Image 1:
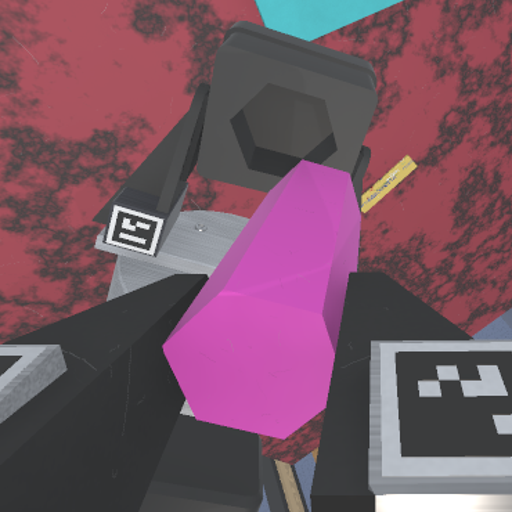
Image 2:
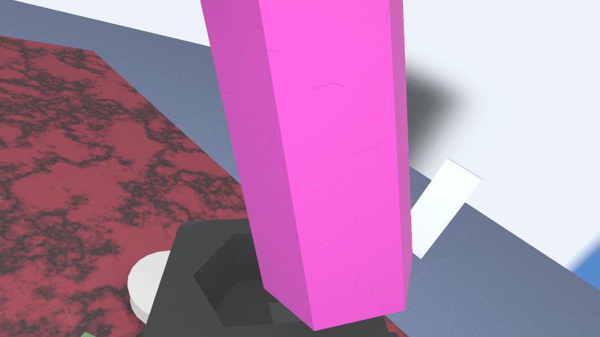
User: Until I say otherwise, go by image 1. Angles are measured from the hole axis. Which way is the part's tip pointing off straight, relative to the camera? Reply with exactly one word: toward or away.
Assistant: away
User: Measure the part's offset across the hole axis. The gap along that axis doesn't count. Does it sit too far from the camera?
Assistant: Yes.
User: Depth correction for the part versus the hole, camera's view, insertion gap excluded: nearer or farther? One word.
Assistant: nearer
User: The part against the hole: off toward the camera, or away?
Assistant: away
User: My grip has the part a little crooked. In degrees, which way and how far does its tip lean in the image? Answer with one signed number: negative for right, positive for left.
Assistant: -7°
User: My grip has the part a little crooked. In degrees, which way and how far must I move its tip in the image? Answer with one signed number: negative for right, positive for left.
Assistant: 7°
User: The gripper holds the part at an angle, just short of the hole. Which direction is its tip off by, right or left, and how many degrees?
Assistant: Right, 7 degrees
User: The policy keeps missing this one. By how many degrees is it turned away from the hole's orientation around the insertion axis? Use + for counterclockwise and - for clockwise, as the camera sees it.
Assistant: 2°
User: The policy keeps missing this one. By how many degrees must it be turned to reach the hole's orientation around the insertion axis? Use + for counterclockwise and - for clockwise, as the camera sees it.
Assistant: -2°
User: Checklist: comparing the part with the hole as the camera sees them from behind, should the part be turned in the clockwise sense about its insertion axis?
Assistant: Yes
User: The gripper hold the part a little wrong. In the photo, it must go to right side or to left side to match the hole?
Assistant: Left side
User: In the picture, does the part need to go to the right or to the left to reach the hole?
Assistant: It needs to go to the left.
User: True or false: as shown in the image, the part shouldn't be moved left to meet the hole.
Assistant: False
